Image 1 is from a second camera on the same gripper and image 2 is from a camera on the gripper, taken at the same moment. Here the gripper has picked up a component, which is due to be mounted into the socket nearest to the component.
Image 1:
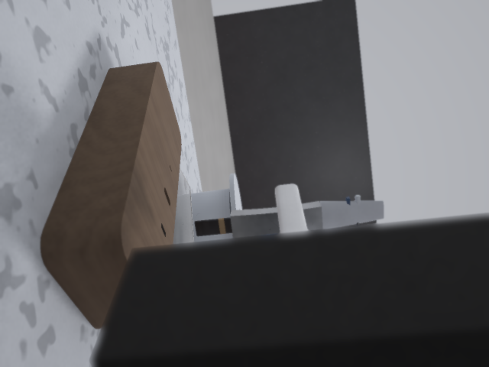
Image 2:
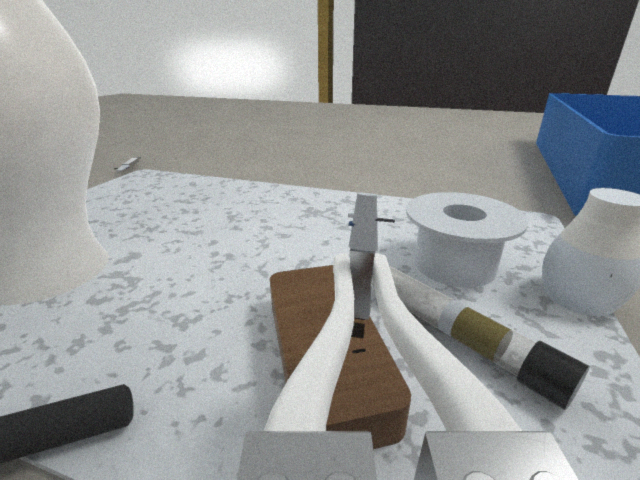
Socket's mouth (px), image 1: x=163, y=230
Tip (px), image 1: x=195, y=228
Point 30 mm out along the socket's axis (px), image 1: x=284, y=214
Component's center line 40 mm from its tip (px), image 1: x=365, y=211
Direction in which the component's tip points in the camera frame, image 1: [-0.99, 0.11, 0.06]
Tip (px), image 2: x=356, y=336
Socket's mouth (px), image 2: x=359, y=351
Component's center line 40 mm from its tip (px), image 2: x=365, y=210
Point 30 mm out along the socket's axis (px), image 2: x=363, y=267
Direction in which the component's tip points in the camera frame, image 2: [0.00, 0.87, 0.50]
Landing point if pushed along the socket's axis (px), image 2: x=355, y=358
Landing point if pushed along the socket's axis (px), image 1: x=160, y=233

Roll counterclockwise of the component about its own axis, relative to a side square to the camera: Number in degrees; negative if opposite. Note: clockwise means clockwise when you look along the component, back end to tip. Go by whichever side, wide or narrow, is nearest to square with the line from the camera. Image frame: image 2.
-6

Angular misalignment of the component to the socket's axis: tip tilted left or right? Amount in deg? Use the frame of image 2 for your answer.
Left, 1°

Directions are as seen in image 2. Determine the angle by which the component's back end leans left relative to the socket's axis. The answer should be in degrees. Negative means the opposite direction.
-1

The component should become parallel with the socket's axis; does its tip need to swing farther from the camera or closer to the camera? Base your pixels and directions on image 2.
Closer

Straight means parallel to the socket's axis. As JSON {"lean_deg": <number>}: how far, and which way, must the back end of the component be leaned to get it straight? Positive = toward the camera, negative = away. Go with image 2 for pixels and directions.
{"lean_deg": -2}

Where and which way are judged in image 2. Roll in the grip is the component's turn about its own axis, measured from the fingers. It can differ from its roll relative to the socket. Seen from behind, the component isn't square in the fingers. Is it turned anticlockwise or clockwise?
clockwise

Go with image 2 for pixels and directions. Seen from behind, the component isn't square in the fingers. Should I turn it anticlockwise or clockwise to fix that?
anticlockwise

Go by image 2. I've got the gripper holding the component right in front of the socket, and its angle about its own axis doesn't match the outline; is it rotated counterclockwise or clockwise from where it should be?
It's rotated 27° clockwise from where it should be.

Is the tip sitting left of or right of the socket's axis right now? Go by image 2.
Left

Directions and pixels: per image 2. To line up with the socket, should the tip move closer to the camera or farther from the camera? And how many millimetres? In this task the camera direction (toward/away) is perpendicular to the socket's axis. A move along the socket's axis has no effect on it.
Farther, 3.1 mm

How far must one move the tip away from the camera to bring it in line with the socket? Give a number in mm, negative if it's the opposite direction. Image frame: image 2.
3.1
